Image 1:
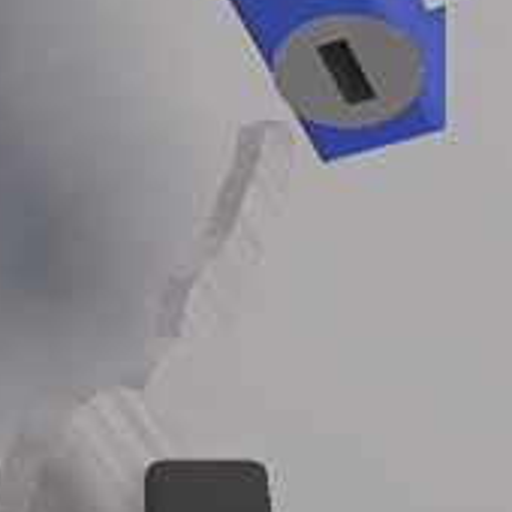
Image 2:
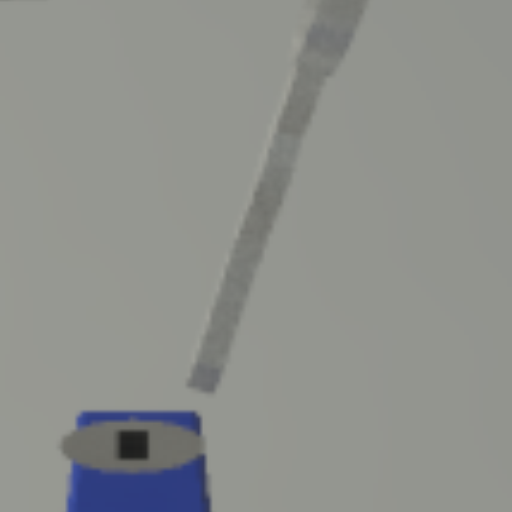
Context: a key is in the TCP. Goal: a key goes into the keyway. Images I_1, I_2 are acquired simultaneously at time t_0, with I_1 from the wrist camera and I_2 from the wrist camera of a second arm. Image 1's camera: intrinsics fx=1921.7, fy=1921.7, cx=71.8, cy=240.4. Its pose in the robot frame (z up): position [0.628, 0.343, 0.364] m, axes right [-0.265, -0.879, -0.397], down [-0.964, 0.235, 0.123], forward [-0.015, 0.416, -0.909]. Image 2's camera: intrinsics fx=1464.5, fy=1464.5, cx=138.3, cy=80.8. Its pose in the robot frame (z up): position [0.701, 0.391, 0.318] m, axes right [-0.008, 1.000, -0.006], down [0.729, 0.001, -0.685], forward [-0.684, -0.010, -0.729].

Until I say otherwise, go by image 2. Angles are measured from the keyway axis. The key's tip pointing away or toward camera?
toward
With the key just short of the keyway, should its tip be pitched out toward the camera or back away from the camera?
Back away from the camera
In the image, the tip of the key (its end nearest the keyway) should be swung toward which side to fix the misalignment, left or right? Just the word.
right
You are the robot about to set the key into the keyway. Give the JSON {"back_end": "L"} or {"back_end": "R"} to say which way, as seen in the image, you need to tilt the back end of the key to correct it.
{"back_end": "L"}
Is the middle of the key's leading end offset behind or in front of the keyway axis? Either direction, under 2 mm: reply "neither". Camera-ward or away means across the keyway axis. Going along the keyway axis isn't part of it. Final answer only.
neither
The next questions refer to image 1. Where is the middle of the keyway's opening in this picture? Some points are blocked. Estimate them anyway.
(346, 72)
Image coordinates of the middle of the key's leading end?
(277, 128)
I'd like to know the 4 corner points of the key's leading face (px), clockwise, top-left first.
(259, 119), (285, 119), (294, 136), (268, 136)
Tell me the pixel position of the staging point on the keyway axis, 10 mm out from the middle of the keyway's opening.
(342, 148)
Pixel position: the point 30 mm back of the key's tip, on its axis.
(152, 406)
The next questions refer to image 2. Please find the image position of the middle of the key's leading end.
(199, 387)
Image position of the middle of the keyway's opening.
(132, 445)
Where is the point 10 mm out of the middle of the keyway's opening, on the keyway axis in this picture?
(132, 339)
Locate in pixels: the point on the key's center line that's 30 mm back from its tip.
(306, 77)
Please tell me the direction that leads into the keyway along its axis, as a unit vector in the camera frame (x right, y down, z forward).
[0.00, 0.99, 0.12]
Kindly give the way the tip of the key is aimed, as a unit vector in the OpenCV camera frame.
[-0.32, 0.94, 0.08]
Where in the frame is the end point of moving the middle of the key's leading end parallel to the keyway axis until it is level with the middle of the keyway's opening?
(198, 448)
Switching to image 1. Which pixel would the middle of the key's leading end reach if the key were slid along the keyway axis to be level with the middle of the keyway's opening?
(280, 85)
